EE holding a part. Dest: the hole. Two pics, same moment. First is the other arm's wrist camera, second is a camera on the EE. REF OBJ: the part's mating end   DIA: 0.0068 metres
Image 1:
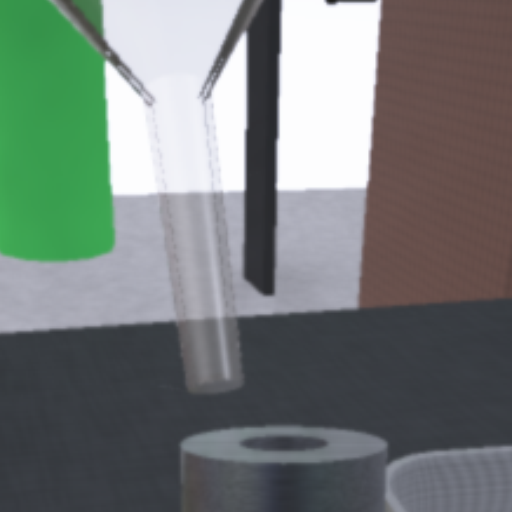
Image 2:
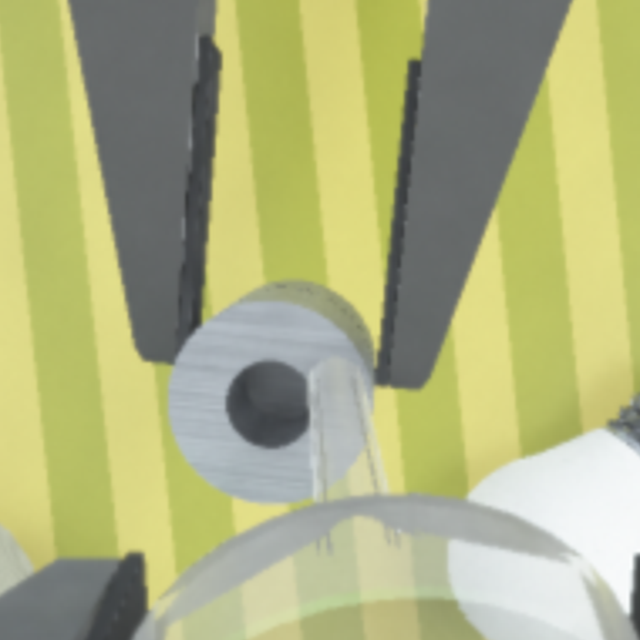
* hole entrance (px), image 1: (283, 443)
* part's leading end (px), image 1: (215, 387)
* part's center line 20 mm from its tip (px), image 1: (188, 183)
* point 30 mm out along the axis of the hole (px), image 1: (283, 121)
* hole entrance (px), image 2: (270, 404)
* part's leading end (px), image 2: (335, 382)
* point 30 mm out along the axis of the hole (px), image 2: (240, 457)
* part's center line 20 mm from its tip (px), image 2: (350, 487)
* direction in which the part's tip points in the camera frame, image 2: [-0.09, -0.58, 0.81]
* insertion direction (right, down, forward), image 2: [0.00, -0.27, 0.96]
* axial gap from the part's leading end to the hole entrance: 6 mm
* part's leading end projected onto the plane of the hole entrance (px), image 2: (337, 374)
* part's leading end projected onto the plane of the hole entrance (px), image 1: (217, 449)
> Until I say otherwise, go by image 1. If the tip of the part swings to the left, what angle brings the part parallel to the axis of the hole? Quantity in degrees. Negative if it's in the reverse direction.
7
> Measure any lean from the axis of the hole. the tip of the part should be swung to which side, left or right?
left
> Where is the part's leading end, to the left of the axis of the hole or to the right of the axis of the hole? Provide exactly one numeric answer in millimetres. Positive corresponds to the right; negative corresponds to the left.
-7
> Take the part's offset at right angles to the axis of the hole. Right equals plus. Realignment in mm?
7 mm
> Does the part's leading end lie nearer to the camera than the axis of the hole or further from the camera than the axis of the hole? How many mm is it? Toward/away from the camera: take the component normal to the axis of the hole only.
4 mm nearer
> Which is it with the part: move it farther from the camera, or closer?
Move it farther from the camera, 4 mm.
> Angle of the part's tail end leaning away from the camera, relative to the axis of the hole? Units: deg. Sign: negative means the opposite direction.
19
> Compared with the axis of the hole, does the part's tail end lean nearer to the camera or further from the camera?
further
